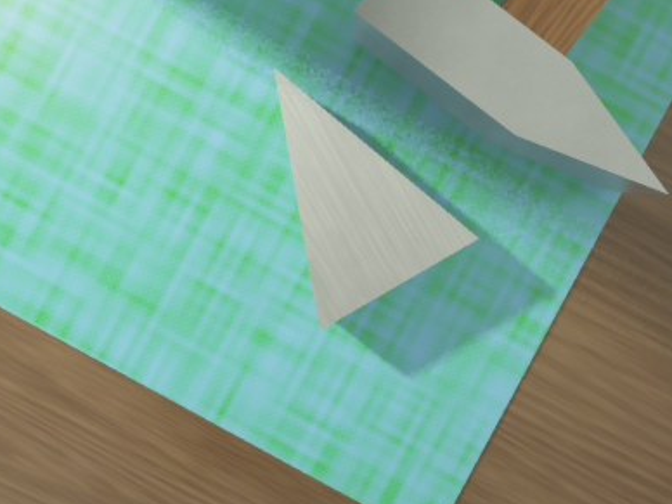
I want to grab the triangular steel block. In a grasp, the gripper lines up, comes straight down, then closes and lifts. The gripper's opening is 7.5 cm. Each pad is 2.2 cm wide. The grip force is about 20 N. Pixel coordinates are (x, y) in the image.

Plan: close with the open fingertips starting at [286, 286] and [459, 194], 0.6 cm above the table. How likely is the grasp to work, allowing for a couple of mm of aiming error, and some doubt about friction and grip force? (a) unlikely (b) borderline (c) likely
b
